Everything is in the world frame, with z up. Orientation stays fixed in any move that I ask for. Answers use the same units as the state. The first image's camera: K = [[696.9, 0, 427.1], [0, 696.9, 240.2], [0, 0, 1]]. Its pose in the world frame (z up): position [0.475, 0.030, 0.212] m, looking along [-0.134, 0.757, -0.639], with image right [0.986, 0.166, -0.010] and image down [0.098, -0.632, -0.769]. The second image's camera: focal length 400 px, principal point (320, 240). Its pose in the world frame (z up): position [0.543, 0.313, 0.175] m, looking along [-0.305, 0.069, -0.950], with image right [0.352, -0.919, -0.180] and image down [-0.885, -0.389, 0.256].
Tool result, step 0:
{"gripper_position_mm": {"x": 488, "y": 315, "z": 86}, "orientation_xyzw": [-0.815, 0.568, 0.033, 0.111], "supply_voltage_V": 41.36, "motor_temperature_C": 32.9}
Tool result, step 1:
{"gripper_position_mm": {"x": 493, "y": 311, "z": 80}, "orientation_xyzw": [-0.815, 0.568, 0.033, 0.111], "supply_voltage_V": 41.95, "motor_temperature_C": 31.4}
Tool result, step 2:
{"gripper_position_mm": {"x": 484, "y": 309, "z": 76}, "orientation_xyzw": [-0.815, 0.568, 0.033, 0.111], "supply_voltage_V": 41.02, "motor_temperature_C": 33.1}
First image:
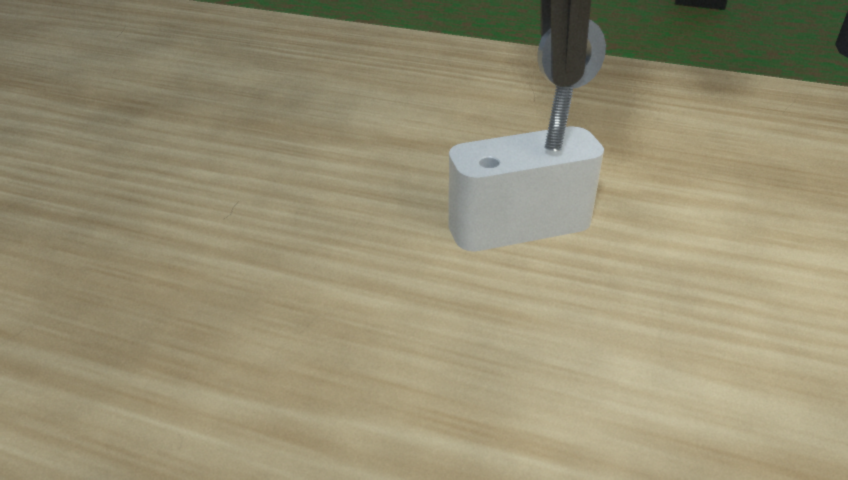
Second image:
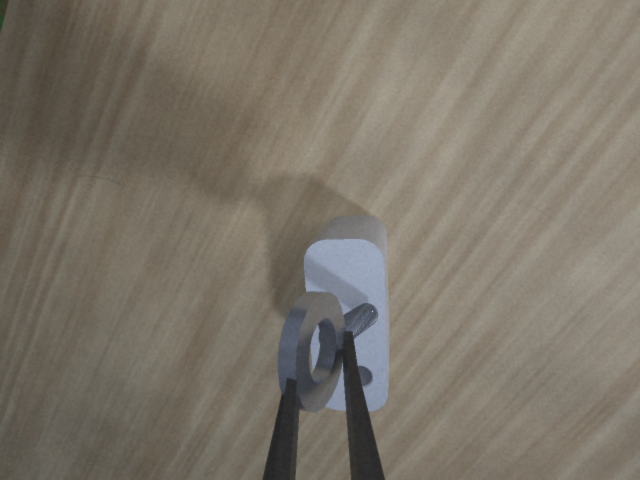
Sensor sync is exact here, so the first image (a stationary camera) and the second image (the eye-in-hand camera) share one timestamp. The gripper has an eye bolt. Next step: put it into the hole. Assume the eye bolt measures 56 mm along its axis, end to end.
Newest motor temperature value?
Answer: 33.1 C

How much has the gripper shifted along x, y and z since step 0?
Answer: {"x": -4, "y": -6, "z": -10}

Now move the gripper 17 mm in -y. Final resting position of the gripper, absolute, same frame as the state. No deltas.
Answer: {"x": 484, "y": 292, "z": 76}
